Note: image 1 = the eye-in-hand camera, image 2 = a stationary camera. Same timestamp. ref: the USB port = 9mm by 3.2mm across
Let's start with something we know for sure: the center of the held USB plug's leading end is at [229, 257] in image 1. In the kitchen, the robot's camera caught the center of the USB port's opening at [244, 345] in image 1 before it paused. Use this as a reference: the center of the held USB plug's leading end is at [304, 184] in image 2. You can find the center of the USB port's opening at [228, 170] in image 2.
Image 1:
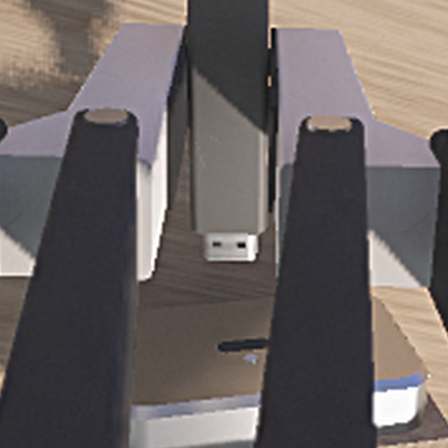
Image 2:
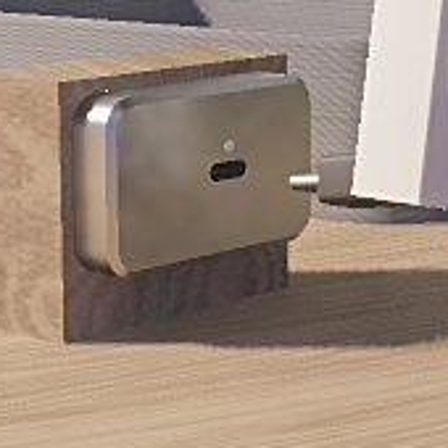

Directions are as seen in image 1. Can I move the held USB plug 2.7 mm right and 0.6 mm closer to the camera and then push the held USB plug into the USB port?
Not yet. Tilt the held USB plug's tail end 10° farther from the camera, pivoting on its leading end. Turn it 14° counterclockwise, as seen from its tail end. Then make that move, and guide it straight in.
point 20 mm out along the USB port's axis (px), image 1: [247, 231]
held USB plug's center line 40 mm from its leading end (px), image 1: [228, 22]
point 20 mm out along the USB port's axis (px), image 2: [315, 182]
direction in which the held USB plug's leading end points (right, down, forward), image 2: [-0.82, 0.08, 0.57]
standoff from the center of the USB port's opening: 15.2 mm
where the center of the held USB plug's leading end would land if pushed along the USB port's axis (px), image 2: [238, 175]
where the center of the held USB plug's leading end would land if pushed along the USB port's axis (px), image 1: [227, 342]

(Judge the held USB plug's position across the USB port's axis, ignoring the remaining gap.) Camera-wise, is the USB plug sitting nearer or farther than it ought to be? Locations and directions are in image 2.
farther

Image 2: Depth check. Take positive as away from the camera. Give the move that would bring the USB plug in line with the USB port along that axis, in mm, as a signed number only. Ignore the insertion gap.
-2.7
